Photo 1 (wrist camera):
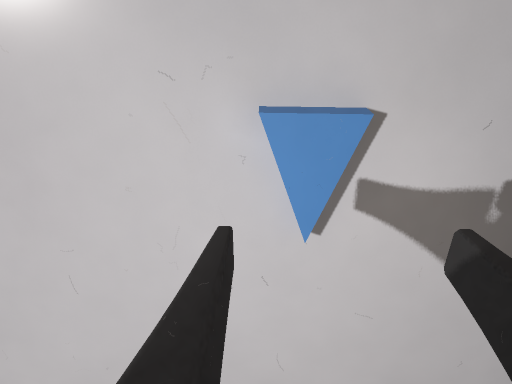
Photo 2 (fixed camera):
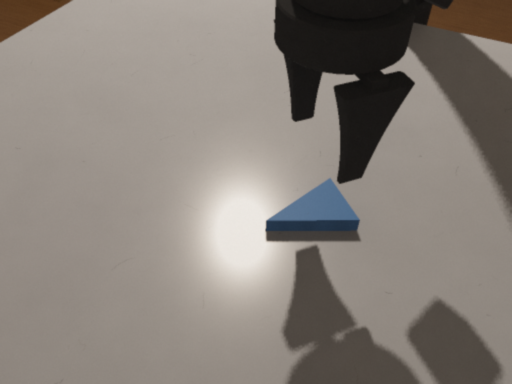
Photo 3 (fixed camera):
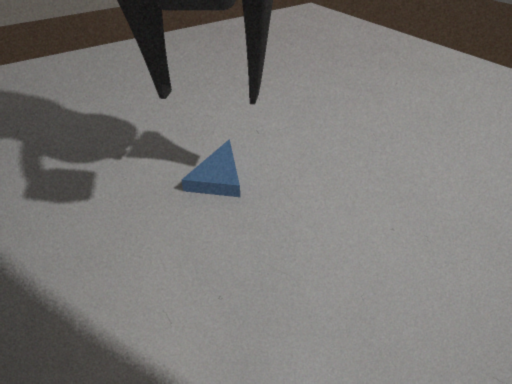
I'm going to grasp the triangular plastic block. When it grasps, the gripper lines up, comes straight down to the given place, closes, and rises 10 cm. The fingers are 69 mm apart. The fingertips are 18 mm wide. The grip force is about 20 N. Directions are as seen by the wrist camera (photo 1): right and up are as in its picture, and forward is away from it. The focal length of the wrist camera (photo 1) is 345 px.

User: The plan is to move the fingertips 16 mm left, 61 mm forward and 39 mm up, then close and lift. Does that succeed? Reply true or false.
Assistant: false
